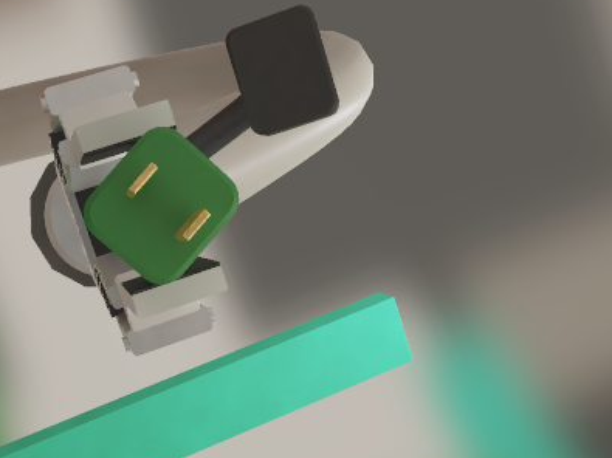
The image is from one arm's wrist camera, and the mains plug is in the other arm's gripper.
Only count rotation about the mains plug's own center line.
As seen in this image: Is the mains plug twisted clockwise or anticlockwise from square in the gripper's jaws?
anticlockwise
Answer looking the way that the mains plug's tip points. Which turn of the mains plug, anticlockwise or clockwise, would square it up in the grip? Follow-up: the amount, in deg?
31 degrees anticlockwise
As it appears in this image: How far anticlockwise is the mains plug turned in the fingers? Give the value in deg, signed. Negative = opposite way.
31
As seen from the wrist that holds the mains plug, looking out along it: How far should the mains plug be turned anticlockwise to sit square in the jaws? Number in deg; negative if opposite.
31
